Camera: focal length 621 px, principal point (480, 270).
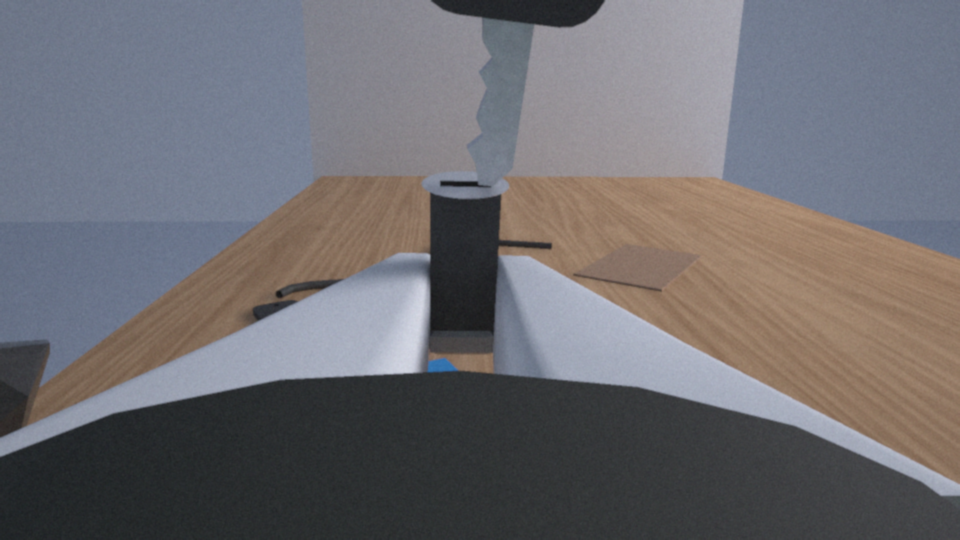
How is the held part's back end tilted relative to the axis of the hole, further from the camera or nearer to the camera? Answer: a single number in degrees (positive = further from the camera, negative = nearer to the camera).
0
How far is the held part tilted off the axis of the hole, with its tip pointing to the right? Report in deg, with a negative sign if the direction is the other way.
-5
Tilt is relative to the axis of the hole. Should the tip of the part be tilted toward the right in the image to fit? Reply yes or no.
yes
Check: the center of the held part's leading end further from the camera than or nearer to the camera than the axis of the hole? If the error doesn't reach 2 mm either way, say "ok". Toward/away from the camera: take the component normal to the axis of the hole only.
ok
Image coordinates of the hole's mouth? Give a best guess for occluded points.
(465, 184)
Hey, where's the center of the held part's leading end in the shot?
(485, 182)
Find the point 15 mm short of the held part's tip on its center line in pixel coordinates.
(498, 81)
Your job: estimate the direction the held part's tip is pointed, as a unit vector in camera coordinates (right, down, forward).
[-0.12, 0.90, 0.42]
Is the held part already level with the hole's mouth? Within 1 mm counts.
yes
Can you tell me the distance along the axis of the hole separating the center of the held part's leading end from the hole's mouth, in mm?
0.2 mm
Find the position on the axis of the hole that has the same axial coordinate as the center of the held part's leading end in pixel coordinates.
(465, 182)
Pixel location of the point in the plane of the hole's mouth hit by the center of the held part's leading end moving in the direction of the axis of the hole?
(485, 184)
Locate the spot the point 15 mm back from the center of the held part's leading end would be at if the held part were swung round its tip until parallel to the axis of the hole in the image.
(489, 80)
